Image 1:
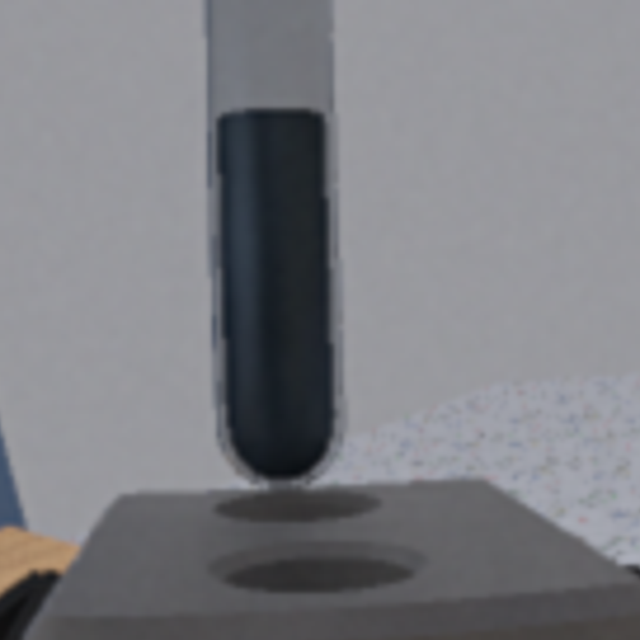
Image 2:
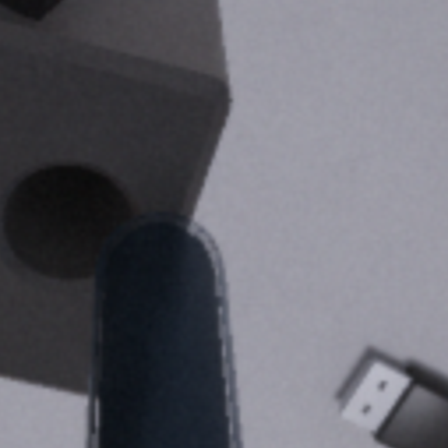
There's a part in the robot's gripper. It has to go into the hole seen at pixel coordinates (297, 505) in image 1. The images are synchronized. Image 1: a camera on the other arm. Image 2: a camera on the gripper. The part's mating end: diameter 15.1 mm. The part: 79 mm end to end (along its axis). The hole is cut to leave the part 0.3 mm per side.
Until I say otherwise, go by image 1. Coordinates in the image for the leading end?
(283, 488)
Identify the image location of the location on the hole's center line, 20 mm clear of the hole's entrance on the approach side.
(290, 318)
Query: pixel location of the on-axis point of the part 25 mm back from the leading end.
(275, 274)
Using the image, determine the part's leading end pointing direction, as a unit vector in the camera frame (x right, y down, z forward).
[0.03, 1.00, -0.01]
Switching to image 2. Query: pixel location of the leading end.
(159, 244)
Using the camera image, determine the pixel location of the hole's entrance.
(67, 229)
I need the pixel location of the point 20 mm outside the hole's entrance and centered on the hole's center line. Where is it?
(58, 321)
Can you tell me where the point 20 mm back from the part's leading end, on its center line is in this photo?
(161, 338)
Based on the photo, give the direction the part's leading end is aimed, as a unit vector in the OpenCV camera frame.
[0.04, -0.60, 0.80]
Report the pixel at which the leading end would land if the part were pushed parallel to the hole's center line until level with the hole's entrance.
(159, 244)
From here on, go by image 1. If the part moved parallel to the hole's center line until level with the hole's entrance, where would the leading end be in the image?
(283, 489)
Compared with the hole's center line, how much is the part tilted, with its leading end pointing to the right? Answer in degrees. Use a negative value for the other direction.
0.0
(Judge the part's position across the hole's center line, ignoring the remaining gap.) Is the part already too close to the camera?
No
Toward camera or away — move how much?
11.1 mm toward the camera.
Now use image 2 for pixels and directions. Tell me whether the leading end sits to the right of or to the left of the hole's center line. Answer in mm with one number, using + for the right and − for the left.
11.0
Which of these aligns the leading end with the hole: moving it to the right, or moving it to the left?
left
